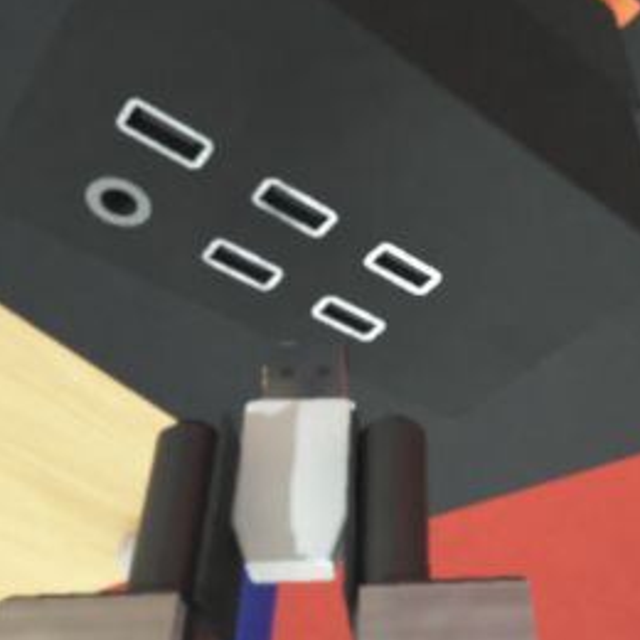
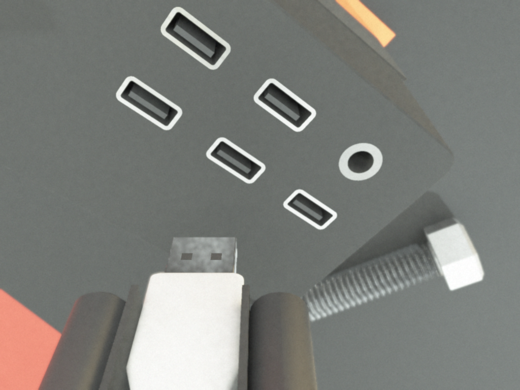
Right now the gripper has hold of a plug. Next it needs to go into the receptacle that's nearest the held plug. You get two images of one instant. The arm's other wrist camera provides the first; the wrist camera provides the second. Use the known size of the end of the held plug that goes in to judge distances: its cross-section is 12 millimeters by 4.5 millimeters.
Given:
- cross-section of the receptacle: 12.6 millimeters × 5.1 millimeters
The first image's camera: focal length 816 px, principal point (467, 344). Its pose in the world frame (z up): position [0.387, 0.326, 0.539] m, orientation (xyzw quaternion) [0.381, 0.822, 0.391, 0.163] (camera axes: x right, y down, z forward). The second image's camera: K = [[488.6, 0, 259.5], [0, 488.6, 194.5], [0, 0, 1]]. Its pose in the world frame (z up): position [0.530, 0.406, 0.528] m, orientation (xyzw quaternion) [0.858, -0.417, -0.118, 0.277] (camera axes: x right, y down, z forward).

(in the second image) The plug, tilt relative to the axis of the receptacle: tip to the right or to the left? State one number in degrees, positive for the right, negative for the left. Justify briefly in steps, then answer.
Tip at (205, 245)
30 mm back along its center line: (185, 383)
If it were straight, that would be at (191, 386)
The difference has a component of 6.4 px to the left
At about 7.19 px/mm, that's 6.4 / 7.19 = 0.9 mm
Its rear end leans asin(0.9 / 30) = 2° that way, so its tip points to the right
=> 2
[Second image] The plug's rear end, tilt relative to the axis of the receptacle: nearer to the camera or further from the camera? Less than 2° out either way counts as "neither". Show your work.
Tip at (205, 245)
30 mm back along its center line: (185, 383)
If it were straight, that would be at (191, 386)
The difference has a component of 2.8 px nearer to the camera
At about 4.26 px/mm, that's 2.8 / 4.26 = 0.7 mm
Its rear end leans asin(0.7 / 30) = 1° that way, so its tip points further from the camera
=> neither
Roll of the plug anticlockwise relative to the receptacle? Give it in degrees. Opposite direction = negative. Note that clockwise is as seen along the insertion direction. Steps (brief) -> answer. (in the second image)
Across its tip, its midline runs from (173, 245) to (236, 245)
Matched to the receptacle, that would run from (178, 230) to (230, 260)
So it's rolled about 39° anticlockwise
=> 39
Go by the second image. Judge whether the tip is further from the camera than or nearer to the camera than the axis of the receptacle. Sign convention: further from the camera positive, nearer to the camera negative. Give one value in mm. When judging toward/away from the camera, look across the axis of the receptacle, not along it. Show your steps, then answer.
The second image: tip at (205, 245), receptacle at (236, 161)
The first image: tip at (308, 351), receptacle at (294, 208)
Let g be the gap along the axis, d the offset away from the second image's camera, and s the offset to the right in the second image
s ≈ -5.5 mm
In the second image it looks 16.3 mm out along the axis: 0.52 g + 0.86 d + 0.04 s = 16.3
In the first image it looks 21.5 mm out along the axis: 0.66 g - 0.74 d + 0.11 s = 21.5
Solving: g = 32.8 mm, d = -0.6 mm
=> -0.6
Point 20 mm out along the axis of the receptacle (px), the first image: (282, 288)
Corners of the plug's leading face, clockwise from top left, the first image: (267, 343), (346, 341), (348, 359), (271, 360)
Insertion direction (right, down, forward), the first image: [-0.03, -0.77, 0.64]
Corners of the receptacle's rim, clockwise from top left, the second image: (221, 139), (262, 167), (249, 180), (209, 154)
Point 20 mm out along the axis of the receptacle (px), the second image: (235, 209)
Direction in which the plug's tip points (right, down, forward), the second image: [0.00, -0.55, 0.83]
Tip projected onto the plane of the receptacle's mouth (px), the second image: (213, 157)
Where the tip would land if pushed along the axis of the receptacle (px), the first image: (325, 212)
